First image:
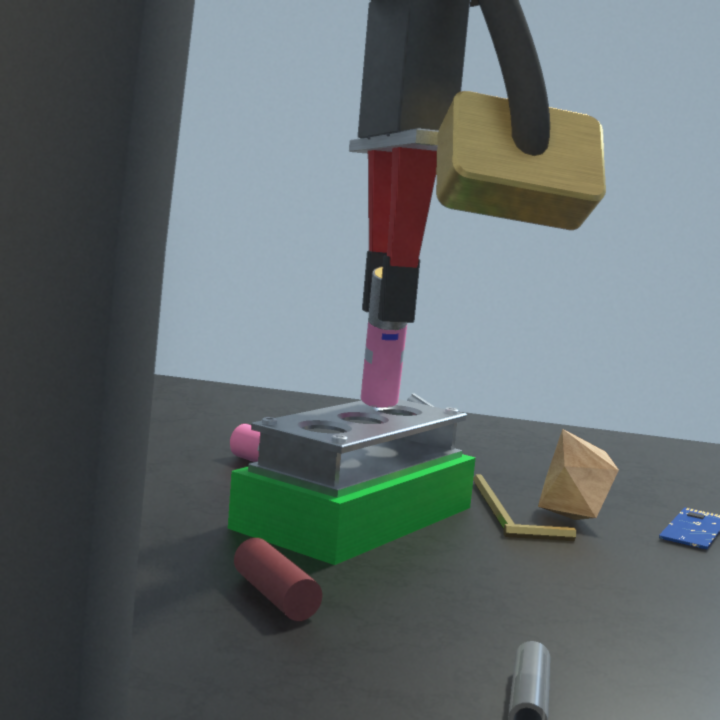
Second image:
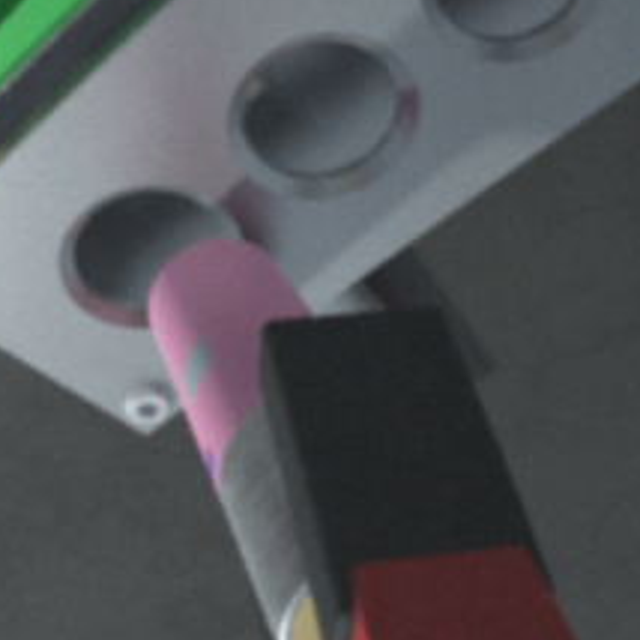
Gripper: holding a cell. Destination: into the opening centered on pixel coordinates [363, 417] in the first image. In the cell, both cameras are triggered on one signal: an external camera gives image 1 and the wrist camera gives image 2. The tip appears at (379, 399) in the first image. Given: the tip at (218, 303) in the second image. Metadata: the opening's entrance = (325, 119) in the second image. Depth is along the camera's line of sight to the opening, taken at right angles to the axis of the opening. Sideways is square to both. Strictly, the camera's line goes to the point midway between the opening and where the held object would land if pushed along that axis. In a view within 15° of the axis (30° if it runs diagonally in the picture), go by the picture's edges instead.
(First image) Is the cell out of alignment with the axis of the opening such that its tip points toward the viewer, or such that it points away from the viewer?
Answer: away
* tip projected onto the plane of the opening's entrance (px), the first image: (378, 407)
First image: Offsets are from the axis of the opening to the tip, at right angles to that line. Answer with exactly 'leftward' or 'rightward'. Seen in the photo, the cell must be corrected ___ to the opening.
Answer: leftward
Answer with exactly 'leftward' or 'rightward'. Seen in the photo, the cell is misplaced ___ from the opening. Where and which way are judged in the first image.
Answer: rightward
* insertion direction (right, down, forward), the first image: [-0.09, 0.98, 0.16]
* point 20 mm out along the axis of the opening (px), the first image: (366, 374)
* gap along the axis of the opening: 4 mm
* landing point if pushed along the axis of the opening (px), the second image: (213, 284)
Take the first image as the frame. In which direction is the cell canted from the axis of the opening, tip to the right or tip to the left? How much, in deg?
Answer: 1 degree left
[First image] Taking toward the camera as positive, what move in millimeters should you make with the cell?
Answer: 27 mm
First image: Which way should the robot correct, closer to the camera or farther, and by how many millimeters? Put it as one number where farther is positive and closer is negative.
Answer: -27 mm
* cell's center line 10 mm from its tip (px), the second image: (236, 335)
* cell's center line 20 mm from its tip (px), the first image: (383, 362)
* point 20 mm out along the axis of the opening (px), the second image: (370, 216)
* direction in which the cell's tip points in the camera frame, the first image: [-0.09, 0.89, 0.45]
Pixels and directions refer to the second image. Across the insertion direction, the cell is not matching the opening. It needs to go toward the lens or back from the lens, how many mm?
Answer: Toward the lens, 19 mm.
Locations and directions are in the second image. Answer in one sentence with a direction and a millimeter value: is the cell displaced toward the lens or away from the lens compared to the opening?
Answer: It is displaced 19 mm away from the lens.
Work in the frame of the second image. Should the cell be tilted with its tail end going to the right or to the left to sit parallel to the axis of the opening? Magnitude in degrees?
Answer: 9 degrees left
